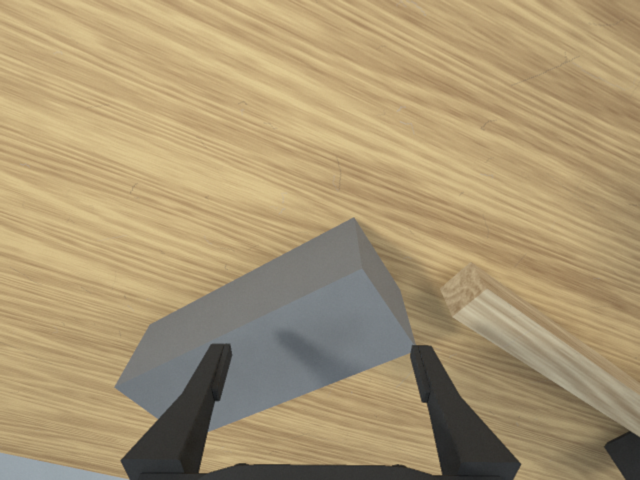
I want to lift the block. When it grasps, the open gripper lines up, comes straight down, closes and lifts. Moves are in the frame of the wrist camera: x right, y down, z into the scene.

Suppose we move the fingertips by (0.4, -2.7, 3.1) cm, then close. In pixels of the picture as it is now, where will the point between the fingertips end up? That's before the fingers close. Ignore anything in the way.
(331, 267)

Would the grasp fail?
Yes
